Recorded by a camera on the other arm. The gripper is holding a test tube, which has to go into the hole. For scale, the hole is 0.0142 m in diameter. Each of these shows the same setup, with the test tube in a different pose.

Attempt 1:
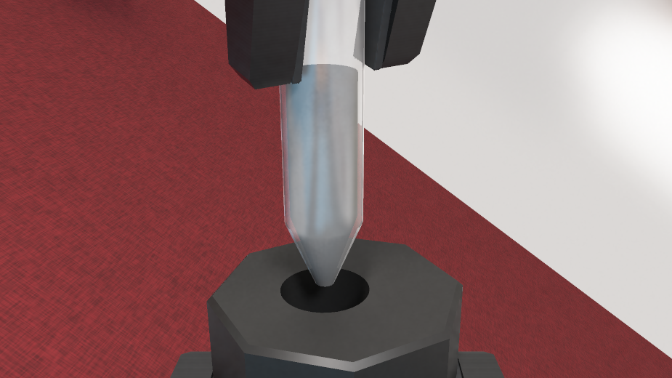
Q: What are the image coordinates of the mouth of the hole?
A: (324, 288)

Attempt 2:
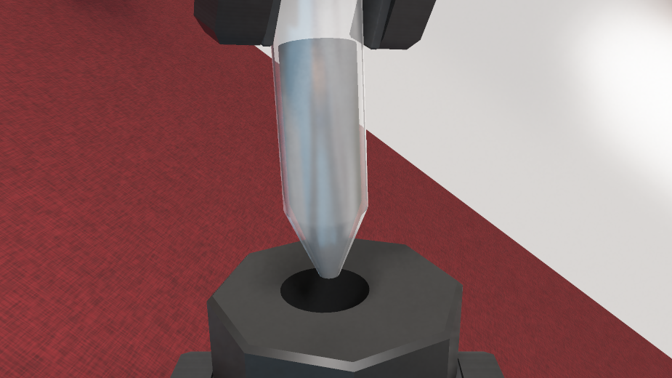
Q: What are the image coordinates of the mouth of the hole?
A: (324, 288)

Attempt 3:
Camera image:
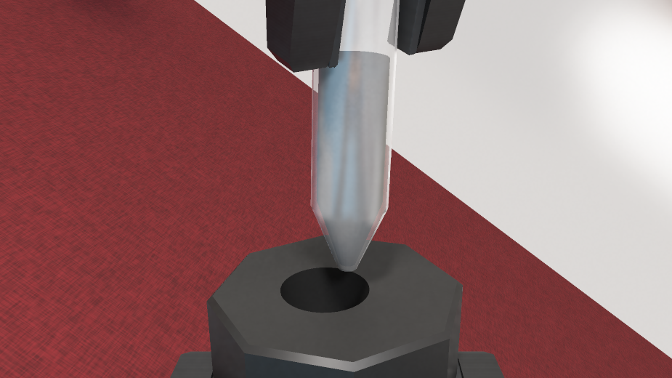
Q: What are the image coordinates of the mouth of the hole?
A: (324, 288)

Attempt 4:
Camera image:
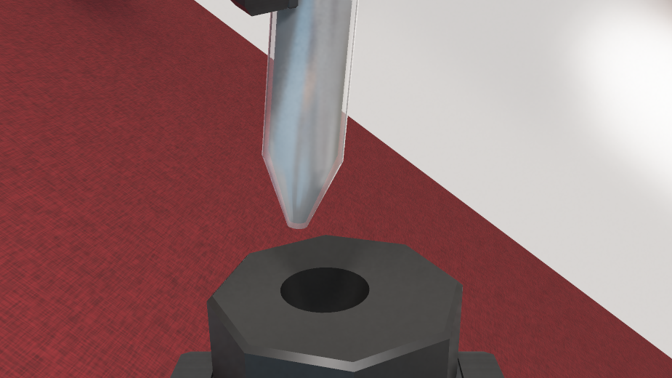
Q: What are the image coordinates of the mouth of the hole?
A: (324, 288)

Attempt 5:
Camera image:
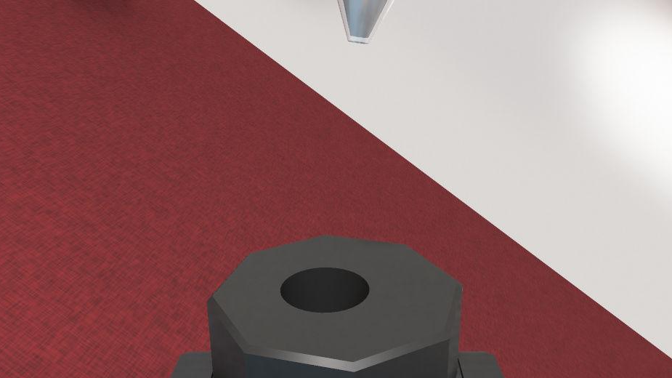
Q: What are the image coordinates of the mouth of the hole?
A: (324, 288)

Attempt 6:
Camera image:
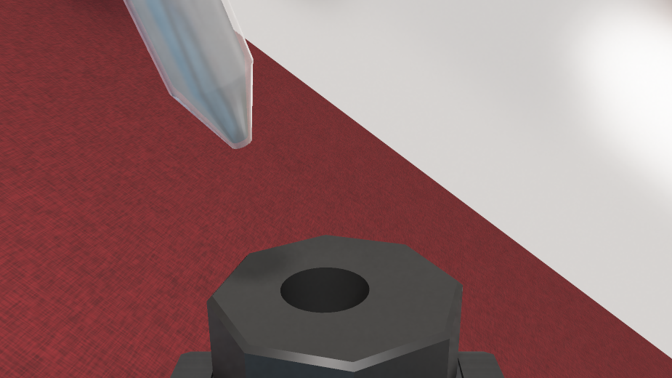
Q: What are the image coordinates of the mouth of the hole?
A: (324, 288)

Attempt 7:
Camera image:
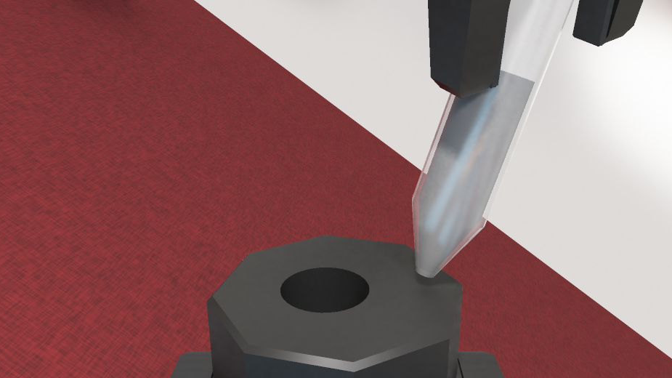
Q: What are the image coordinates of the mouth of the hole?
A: (324, 288)

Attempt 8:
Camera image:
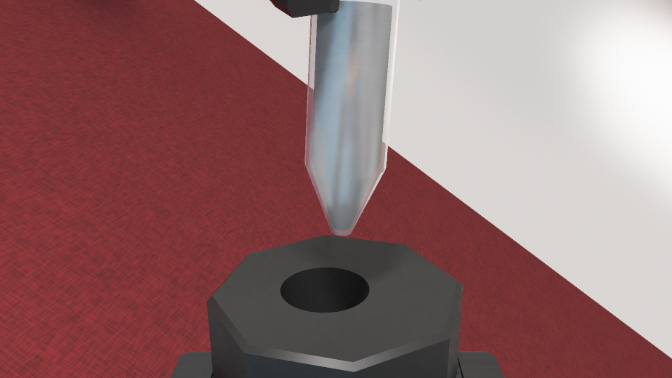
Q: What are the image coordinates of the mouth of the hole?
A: (324, 288)
